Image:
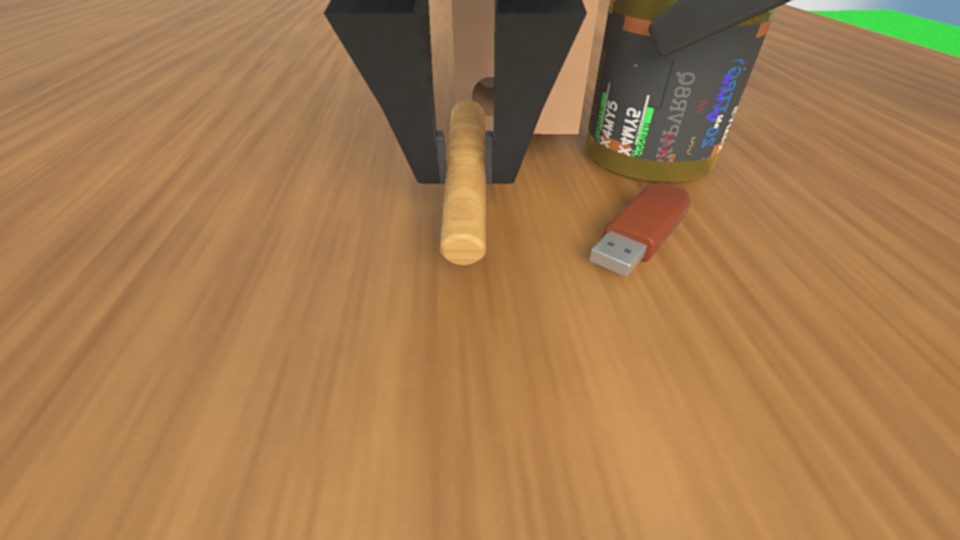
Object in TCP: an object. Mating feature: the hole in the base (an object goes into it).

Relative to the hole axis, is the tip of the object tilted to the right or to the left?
left

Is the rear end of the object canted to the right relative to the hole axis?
yes
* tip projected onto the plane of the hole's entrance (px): (468, 112)
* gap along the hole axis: 2 mm
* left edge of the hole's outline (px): (471, 94)
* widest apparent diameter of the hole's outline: 39 px
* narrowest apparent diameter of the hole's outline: 38 px
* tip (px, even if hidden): (468, 114)

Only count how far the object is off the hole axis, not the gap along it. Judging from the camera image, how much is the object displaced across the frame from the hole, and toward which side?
8 mm toward the left
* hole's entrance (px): (490, 97)

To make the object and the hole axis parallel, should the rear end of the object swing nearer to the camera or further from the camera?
nearer

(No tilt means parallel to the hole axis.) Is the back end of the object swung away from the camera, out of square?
Yes
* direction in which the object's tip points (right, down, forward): [0.00, -0.79, 0.61]

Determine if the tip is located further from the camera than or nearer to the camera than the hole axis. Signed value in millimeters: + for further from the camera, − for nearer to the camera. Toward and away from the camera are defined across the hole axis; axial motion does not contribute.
6

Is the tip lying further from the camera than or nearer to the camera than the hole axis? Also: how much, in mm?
further, 6 mm
